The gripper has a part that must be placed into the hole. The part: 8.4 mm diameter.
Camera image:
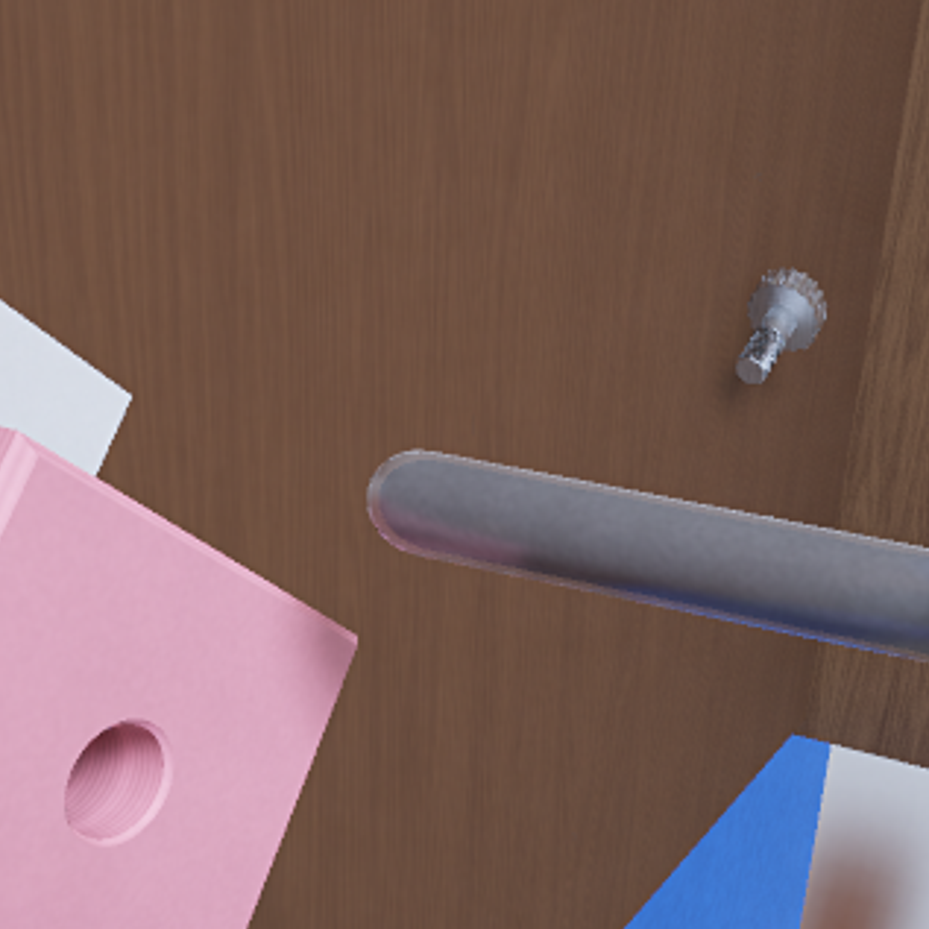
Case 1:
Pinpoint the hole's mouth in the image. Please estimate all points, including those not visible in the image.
(122, 783)
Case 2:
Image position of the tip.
(378, 494)
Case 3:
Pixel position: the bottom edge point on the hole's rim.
(104, 840)
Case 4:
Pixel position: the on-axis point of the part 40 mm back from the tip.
(849, 589)
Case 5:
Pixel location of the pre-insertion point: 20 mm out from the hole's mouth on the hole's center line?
(352, 848)
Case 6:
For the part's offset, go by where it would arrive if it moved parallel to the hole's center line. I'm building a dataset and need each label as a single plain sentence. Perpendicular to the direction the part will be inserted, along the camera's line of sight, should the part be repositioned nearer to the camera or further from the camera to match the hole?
It should be repositioned nearer to the camera.
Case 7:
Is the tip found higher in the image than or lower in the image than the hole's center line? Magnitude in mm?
Higher, 27.5 mm
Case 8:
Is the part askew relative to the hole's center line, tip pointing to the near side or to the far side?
Far side
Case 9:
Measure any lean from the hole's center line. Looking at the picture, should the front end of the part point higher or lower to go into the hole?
higher
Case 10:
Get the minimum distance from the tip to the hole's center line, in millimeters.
27.7 mm
